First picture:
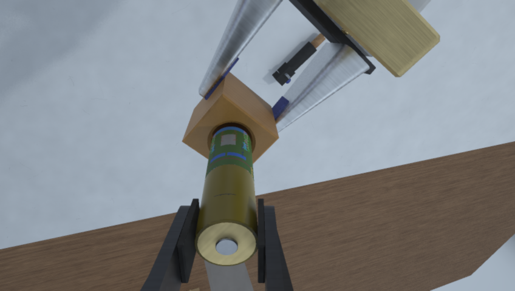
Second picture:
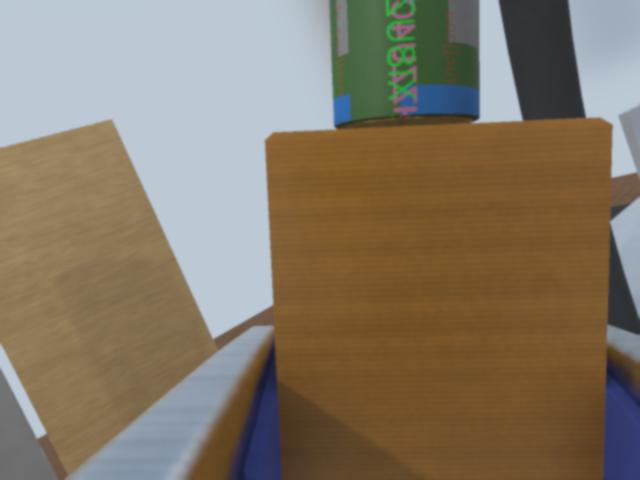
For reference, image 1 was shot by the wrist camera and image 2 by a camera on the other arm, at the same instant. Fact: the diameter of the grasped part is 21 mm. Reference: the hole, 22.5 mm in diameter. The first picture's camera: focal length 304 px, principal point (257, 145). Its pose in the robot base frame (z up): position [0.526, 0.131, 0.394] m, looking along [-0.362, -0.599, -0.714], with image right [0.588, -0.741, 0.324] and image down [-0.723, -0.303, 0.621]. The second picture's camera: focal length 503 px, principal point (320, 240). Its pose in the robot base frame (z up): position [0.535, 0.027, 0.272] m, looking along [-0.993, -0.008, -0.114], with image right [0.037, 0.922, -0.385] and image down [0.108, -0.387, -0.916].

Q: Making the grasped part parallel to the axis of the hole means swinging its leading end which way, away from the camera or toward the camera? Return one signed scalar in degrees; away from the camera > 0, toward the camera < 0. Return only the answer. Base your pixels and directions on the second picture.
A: 0
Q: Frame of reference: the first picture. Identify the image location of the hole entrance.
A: (231, 142)
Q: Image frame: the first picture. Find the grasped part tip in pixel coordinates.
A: (231, 144)
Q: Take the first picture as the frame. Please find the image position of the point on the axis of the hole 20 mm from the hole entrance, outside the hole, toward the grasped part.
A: (230, 162)
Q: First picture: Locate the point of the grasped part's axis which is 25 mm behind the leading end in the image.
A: (230, 170)
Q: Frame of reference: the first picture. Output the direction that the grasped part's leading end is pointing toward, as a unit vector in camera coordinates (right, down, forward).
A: [-0.06, -0.47, 0.88]
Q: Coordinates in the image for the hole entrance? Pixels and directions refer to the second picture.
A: (405, 138)
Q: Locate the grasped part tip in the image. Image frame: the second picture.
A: (405, 125)
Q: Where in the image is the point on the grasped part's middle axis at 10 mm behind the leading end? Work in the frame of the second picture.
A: (403, 55)
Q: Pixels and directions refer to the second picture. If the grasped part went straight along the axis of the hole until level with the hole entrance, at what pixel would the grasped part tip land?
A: (405, 138)
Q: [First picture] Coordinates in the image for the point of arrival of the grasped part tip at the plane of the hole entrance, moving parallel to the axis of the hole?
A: (231, 142)
